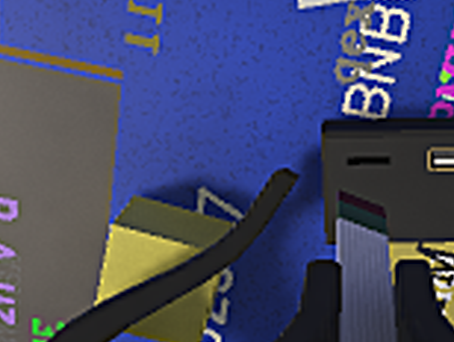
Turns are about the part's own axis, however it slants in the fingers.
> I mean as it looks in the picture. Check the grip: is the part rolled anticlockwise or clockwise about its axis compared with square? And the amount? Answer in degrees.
27° clockwise
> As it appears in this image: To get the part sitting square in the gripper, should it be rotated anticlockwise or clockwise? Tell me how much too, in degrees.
27° anticlockwise
